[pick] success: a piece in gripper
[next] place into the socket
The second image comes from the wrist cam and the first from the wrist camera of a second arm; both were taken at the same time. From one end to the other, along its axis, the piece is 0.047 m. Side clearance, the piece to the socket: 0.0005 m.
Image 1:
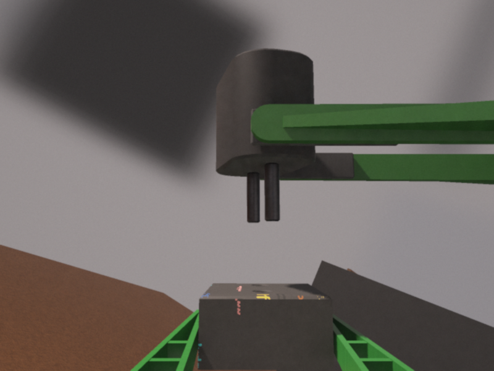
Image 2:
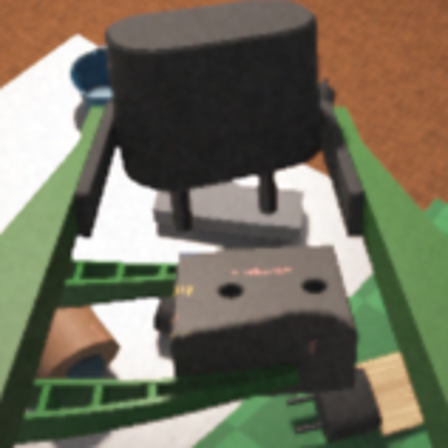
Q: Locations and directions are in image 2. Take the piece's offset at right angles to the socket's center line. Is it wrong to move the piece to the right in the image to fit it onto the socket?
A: No
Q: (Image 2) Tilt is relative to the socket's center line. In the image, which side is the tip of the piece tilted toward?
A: Right
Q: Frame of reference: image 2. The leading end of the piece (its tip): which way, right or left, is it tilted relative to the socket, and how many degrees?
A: Right, 2°
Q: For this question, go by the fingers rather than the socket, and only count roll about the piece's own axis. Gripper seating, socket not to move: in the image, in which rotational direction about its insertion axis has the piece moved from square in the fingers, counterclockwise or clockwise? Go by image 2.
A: Counterclockwise
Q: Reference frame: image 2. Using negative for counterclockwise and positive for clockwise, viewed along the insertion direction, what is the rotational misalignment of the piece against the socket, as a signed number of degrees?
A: -15°
